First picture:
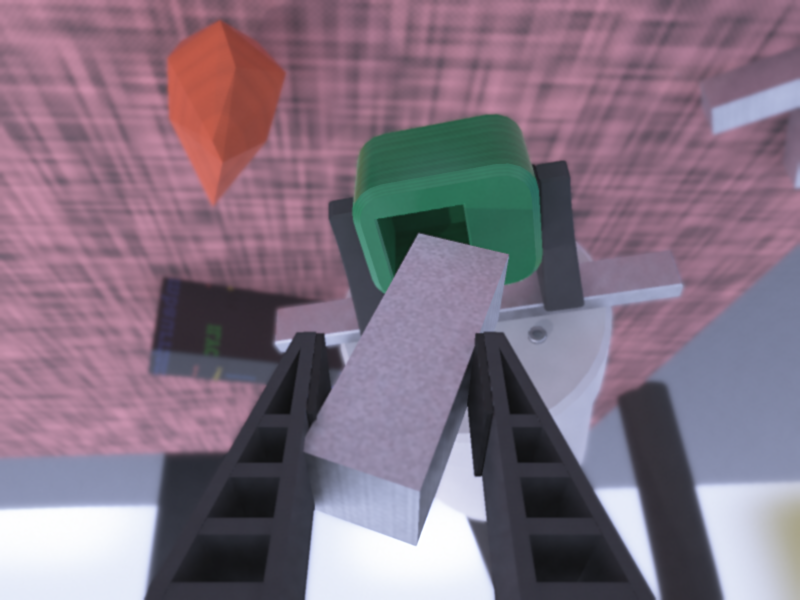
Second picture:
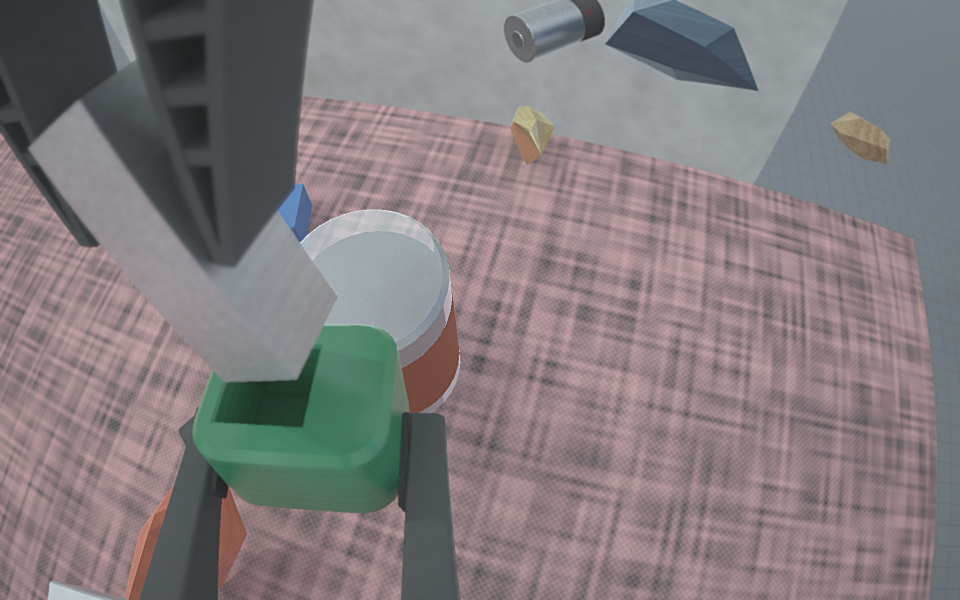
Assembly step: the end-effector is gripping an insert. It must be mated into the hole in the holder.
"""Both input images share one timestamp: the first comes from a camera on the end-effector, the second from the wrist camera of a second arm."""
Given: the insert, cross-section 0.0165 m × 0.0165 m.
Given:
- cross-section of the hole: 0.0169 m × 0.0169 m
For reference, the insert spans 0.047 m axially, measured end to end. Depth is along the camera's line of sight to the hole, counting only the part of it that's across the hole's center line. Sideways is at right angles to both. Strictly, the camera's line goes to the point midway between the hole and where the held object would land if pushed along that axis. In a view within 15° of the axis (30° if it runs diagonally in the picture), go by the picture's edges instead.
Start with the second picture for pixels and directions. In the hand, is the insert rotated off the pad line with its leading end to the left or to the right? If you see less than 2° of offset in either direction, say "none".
Right
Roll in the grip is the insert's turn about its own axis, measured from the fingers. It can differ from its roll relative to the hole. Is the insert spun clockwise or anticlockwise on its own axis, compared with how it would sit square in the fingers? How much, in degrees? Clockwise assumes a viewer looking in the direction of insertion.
0°
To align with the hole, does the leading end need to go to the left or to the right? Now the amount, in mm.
Left, 5.2 mm
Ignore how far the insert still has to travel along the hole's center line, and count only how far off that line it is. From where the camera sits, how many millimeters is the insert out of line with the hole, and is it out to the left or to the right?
5.2 mm, to the right
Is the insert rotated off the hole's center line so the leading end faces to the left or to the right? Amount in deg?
Right, 15°
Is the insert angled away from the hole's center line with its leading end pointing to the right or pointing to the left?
Right
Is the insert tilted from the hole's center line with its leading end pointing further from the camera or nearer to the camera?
Nearer
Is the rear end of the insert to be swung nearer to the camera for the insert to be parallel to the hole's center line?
Yes
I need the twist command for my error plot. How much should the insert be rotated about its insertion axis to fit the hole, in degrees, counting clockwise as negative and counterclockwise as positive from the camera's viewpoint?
12°
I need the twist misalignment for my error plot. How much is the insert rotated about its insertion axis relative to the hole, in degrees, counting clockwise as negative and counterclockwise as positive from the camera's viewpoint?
-12°
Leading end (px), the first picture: [459, 278]
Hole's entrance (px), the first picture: [427, 246]
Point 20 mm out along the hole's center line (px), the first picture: [430, 318]
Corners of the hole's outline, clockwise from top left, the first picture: [376, 220], [463, 205], [474, 270], [395, 282]
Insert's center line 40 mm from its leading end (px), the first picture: [379, 458]
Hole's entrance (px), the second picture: [266, 382]
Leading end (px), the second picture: [279, 339]
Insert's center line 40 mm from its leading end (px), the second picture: [122, 134]
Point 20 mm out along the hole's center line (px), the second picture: [228, 304]
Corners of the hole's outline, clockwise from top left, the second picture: [237, 345], [319, 346], [302, 425], [212, 420]
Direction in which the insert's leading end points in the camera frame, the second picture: [0.36, 0.69, 0.63]
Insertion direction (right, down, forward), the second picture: [0.01, 0.70, 0.72]
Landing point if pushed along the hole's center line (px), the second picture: [298, 381]
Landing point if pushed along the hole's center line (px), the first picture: [455, 239]
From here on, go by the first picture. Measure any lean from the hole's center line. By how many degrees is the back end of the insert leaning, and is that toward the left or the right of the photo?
20°, toward the left.
